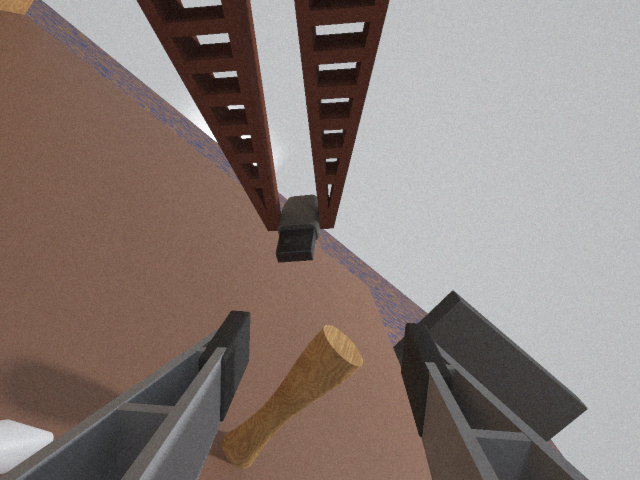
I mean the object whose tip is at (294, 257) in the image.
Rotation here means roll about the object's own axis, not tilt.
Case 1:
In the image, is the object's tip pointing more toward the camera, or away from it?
toward
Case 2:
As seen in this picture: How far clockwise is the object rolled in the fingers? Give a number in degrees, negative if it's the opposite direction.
-4
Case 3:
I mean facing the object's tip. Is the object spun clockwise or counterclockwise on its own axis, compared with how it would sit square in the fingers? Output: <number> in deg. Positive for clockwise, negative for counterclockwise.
-4
